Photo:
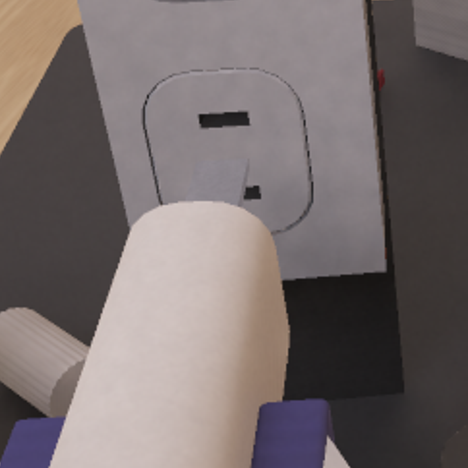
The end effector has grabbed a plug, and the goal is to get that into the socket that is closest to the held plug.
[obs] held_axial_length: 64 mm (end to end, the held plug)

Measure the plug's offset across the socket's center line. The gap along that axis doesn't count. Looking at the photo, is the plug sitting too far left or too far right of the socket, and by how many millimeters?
Too far right, 1.4 mm

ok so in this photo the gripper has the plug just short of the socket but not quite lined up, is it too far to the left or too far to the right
too far to the right

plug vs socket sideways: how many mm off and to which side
1.4 mm, right

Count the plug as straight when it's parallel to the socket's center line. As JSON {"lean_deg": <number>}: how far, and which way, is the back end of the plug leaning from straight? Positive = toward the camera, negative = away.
{"lean_deg": -5}

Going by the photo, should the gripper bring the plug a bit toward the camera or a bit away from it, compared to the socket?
A bit away from the camera, 6.4 mm.
